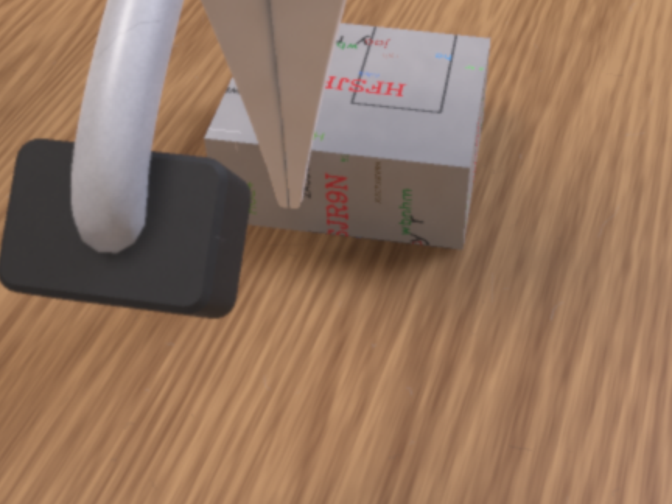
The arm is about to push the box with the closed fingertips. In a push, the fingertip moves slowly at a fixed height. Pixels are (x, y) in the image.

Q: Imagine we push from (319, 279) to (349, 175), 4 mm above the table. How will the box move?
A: It slides along with almost no turn.
